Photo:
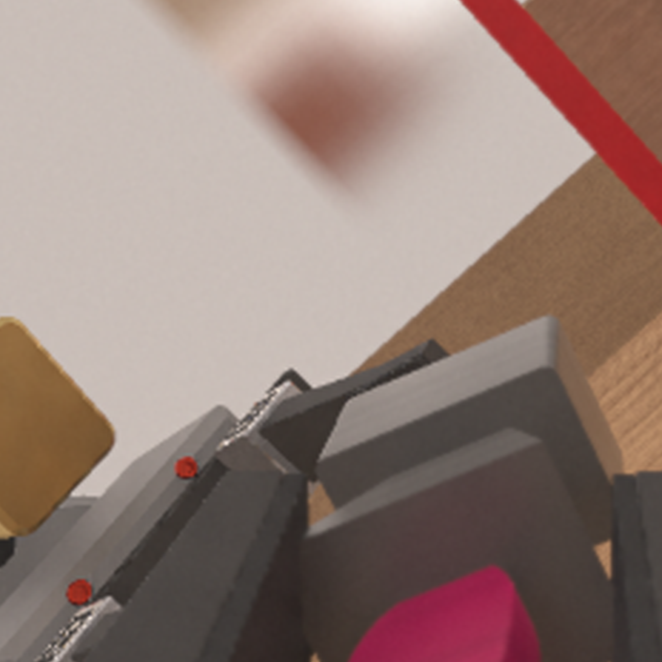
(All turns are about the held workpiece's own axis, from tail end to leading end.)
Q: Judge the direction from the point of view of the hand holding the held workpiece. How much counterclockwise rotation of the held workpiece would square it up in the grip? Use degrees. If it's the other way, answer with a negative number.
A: -24.4
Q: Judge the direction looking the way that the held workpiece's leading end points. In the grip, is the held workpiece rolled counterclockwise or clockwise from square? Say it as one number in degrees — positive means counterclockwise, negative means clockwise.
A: 24.4
